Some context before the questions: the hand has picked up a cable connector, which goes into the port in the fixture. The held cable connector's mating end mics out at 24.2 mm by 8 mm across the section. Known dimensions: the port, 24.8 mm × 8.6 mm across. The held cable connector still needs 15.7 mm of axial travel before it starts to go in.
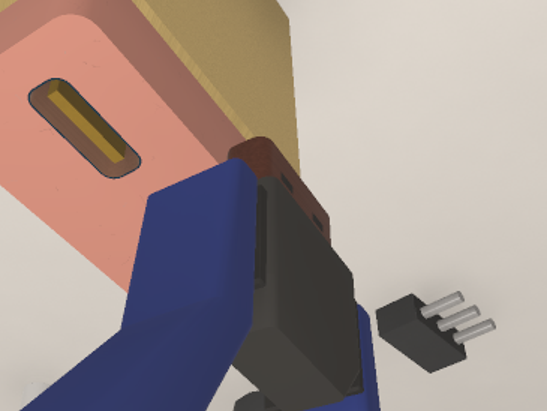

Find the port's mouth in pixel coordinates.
(86, 131)

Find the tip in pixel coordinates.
(280, 187)

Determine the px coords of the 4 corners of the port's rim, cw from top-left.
(23, 96), (59, 74), (145, 163), (110, 181)

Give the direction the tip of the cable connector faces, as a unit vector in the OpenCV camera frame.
[0.09, -0.78, 0.62]

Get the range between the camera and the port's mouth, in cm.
14.9 cm

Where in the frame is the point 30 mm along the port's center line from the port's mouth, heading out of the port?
(64, 253)

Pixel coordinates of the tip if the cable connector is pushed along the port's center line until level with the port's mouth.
(277, 126)

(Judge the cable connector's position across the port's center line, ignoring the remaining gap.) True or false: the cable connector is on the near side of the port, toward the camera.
True

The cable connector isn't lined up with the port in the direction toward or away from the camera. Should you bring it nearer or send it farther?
Farther

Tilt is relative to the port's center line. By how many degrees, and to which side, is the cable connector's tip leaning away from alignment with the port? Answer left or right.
2 degrees, right

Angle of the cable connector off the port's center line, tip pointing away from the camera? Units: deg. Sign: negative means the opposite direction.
-1

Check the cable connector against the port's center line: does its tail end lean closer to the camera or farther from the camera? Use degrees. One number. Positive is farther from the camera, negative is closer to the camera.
1
